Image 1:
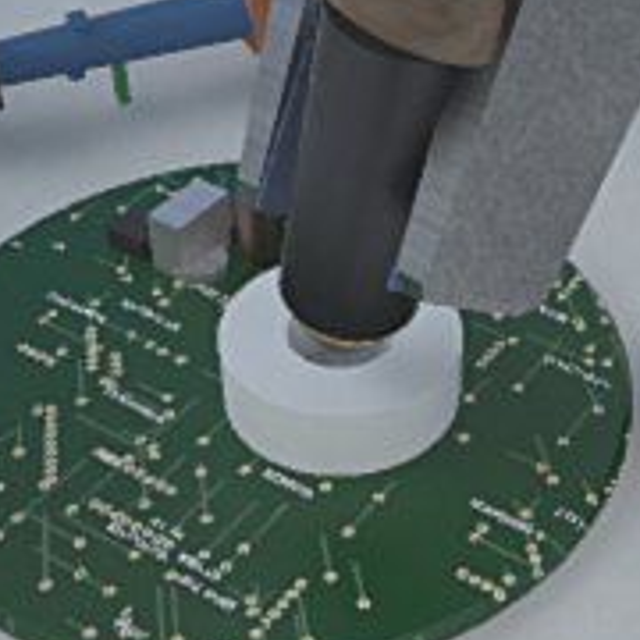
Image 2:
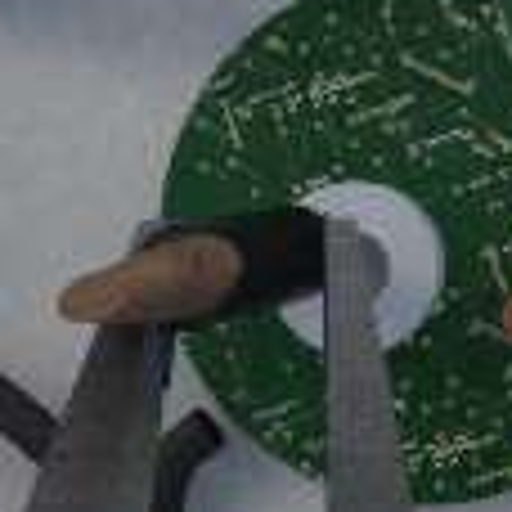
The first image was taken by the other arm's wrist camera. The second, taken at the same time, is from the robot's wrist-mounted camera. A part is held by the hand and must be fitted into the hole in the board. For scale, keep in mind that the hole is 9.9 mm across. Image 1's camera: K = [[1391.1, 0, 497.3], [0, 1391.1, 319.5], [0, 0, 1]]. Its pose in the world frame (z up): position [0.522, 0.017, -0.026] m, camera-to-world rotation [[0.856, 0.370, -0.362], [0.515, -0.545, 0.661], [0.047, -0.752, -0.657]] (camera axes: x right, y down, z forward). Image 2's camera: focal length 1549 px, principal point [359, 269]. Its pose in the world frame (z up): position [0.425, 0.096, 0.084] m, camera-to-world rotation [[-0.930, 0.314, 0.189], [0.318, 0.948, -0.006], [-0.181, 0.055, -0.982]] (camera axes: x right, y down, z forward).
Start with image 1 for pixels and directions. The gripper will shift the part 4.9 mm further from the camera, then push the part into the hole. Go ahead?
Not yet. Swing the part's rear end 9° to the left and 8° further from the camera, pivoting on its tip. Then make that move, and slide it straight in.
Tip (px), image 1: [340, 337]
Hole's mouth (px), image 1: [341, 329]
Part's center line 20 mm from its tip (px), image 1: [373, 171]
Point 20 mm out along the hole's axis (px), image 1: [334, 149]
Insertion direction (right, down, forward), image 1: [-0.05, 0.75, 0.66]
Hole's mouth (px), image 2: [351, 269]
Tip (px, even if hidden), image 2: [315, 248]
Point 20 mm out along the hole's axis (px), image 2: [318, 278]
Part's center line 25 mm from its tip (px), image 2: [225, 268]
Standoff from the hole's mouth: 3.5 mm
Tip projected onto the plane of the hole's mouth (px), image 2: [320, 247]
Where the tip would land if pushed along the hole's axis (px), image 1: [341, 365]
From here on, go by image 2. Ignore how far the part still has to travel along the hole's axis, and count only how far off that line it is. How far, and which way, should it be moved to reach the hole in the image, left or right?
4.0 mm right
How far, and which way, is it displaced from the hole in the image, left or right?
4.0 mm left
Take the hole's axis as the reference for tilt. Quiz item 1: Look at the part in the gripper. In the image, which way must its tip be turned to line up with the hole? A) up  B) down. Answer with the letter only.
B
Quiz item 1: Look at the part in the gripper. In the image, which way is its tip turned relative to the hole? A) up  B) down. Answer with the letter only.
A
